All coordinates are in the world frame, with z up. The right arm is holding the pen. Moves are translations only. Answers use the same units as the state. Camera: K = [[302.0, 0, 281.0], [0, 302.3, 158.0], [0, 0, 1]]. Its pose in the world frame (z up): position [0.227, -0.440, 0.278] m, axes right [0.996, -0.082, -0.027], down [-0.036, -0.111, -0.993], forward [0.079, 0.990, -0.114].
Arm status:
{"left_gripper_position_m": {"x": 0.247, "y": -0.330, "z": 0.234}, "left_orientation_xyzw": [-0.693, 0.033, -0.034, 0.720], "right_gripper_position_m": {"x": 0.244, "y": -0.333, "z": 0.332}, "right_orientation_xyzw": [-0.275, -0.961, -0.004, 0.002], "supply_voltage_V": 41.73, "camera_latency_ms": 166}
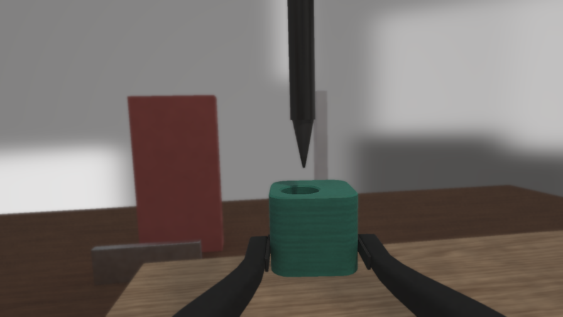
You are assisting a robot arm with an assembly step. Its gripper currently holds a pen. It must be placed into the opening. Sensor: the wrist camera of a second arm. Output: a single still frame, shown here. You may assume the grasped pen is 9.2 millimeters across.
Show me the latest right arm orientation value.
[-0.275, -0.961, -0.004, 0.002]
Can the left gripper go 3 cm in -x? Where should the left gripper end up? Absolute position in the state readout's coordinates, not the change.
{"x": 0.217, "y": -0.330, "z": 0.234}
